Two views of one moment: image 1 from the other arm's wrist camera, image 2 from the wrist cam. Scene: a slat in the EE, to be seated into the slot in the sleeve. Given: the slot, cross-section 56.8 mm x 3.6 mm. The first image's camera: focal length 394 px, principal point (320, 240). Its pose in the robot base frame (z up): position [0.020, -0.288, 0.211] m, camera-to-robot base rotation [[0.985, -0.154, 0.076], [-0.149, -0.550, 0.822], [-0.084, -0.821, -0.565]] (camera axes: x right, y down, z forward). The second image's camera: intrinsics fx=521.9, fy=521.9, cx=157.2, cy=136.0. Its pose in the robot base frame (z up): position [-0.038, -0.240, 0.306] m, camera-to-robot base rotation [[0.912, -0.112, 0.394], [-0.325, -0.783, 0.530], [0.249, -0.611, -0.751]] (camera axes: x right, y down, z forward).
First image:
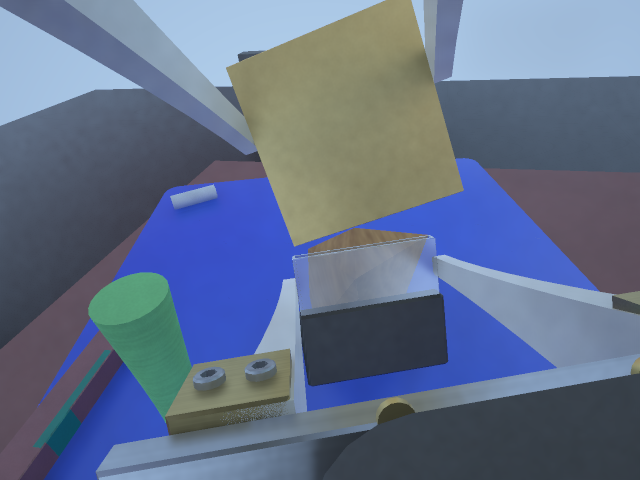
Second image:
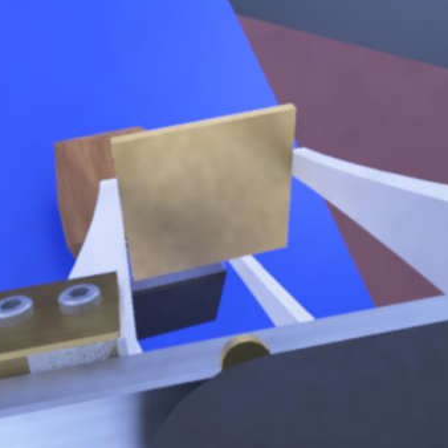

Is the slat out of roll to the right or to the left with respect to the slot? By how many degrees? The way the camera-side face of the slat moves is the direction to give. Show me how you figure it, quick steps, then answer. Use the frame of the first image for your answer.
Across its leading end, its midline runs from (294, 245) to (462, 190)
Matched to the slot, that would run from (293, 249) to (457, 188)
So it's rolled about 10° to the left
Answer: left, 10°
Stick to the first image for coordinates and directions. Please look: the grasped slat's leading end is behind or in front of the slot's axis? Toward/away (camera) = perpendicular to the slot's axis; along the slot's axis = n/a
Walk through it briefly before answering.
The first image: leading end at (375, 219), slot at (363, 246)
The second image: leading end at (210, 261), slot at (169, 237)
Let g be the gap along the axis, d the offset away from the first image's camera, and s the offset to the right in the first image
s ≈ 5.7 mm
In the first image it looks 8.4 mm out along the axis: 0.97 g + 0.24 d = 8.4
In the second image it looks -6.0 mm out along the axis: 0.76 g + 0.61 d + 0.21 s = -6.0
Solving: g = 16.7 mm, d = -32.7 mm
Answer: in front
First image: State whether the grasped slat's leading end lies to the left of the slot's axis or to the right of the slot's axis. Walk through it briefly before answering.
Leading end at (375, 219), slot at (363, 246)
Gap along the axis ≈ 16.7 mm
Pushed straight in, it lands at (381, 268)
Its miss has a component of 15.3 px to the right
Scale that way ≈ 2.71 px/mm
Offset = 15.3 / 2.71 = 5.6 mm
Answer: right
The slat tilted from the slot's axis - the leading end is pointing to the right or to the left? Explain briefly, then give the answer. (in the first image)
Leading end at (375, 219)
50 mm back along its center line: (323, 61)
If it were straight, that would be at (358, 53)
The difference has a component of 34.9 px to the left
At about 3.41 px/mm, that's 34.9 / 3.41 = 10.2 mm
Its rear end leans asin(10.2 / 50) = 12° that way, so its leading end points to the right
Answer: right
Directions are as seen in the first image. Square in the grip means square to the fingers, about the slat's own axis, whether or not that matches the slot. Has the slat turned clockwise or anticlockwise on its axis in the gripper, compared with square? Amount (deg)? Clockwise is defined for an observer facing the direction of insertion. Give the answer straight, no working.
anticlockwise, 3°
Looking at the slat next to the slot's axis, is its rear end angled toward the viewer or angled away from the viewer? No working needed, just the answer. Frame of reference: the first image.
toward
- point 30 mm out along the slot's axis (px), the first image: (354, 173)
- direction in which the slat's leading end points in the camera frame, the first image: [0.34, 0.92, 0.21]
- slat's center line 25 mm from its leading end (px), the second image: (208, 208)
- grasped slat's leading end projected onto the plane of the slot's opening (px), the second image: (203, 294)
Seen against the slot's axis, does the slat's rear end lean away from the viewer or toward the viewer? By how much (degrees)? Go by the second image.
toward, 6°
